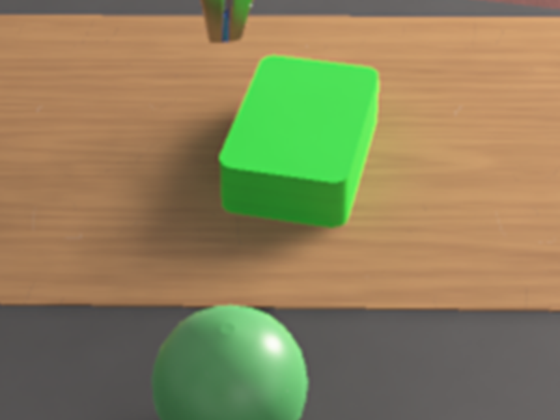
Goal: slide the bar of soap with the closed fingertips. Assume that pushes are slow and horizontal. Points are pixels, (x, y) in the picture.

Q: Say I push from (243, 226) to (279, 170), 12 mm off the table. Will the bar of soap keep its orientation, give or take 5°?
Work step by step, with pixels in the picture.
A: In the picture, it goes mostly up.
The center of mass is at (302, 137).
The push's line passes through the center of mass.
Pushing up, through the center of mass, slides it with almost no turn.
Answer: Yes
